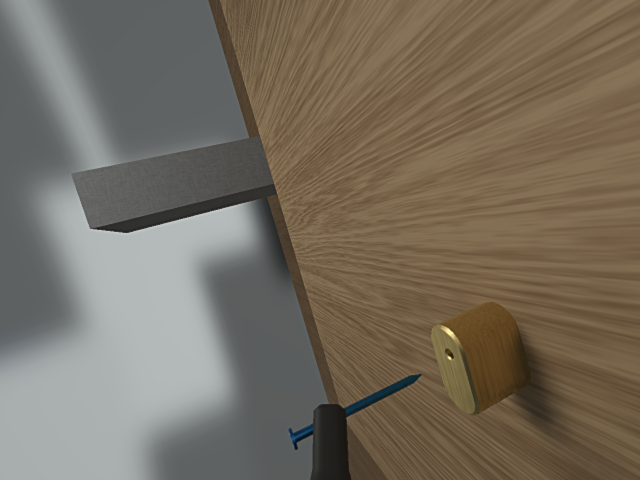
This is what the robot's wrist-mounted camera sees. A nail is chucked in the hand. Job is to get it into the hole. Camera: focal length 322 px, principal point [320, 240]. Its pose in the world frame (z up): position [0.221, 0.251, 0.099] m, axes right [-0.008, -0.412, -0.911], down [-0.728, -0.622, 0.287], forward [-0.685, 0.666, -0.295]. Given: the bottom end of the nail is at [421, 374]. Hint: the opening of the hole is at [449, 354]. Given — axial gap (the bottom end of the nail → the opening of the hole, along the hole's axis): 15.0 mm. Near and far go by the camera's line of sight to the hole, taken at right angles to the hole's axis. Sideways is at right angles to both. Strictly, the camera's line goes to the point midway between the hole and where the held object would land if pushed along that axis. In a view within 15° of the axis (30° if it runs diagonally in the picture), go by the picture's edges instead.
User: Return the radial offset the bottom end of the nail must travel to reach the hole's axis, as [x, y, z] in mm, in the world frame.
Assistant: [-0.1, 2.0, 0.0]
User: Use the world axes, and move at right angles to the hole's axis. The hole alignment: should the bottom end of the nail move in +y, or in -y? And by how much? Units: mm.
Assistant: +y, 2.0 mm
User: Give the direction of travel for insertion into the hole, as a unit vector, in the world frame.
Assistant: [0.00, 0.00, -1.00]
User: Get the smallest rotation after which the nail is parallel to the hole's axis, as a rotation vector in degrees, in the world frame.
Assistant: [0, 0, 0]
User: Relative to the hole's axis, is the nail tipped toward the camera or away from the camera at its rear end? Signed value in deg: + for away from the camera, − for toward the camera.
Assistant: 0
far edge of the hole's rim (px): [447, 355]
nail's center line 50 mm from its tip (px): [297, 436]
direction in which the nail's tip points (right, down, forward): [0.91, -0.29, 0.29]
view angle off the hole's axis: 60°
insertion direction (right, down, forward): [0.91, -0.29, 0.29]
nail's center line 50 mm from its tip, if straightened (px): [297, 436]
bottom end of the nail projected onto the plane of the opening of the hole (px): [453, 358]
